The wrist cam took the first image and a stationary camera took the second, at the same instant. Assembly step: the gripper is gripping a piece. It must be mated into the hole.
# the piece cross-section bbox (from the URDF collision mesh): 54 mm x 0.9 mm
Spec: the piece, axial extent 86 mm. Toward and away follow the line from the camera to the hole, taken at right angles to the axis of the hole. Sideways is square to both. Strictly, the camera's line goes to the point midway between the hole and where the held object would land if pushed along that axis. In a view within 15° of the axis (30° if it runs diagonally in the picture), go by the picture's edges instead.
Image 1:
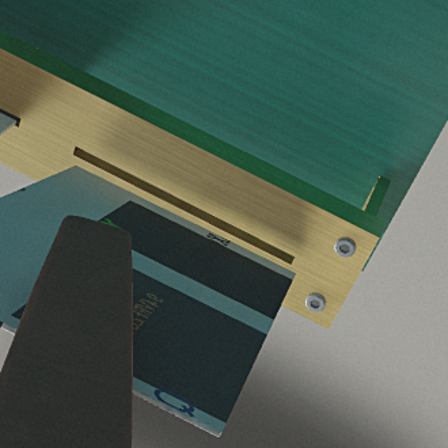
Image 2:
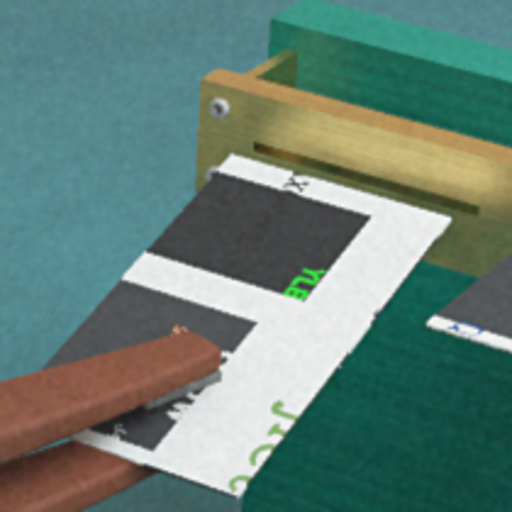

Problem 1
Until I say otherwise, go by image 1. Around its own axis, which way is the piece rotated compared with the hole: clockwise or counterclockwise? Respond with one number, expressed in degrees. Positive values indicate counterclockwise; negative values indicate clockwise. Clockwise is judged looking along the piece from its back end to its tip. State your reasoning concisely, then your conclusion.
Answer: Across its tip, its midline runs from (81, 169) to (289, 271)
Matched to the hole, that would run from (81, 168) to (289, 272)
So it's rolled about 1° counterclockwise
Final answer: 1
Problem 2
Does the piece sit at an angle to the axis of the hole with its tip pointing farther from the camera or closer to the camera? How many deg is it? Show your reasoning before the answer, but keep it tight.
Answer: If it were straight, the piece would be seen about 34° from end-on
It's seen about 17° from end-on
Its back end leans 34 - 17 = 17° closer to the camera, so its tip points farther from the camera
Final answer: Farther, 17°
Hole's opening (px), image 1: (182, 205)
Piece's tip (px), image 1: (184, 220)
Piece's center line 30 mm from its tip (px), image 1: (149, 251)
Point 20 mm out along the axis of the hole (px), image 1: (149, 246)
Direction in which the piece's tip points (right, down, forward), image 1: [0.18, -0.25, 0.95]
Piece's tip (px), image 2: (339, 186)
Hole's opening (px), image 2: (363, 178)
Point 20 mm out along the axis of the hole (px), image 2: (317, 210)
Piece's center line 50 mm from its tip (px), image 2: (216, 335)
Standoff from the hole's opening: 6.0 mm
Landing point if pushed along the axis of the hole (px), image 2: (353, 177)
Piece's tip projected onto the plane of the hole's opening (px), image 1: (193, 208)
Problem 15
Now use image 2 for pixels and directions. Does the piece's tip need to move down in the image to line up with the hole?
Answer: Yes
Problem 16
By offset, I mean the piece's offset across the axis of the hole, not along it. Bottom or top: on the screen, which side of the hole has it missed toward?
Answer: top
